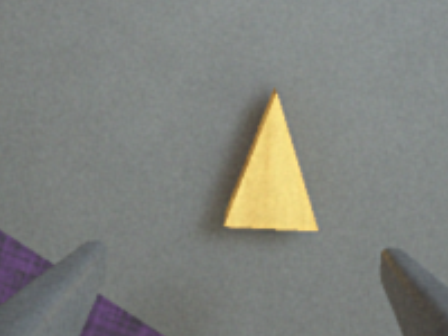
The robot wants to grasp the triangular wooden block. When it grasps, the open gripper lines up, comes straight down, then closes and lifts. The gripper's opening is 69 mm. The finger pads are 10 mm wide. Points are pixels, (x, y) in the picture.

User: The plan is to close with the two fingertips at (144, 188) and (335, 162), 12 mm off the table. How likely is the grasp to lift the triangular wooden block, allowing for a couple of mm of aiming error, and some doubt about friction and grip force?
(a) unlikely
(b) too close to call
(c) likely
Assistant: b
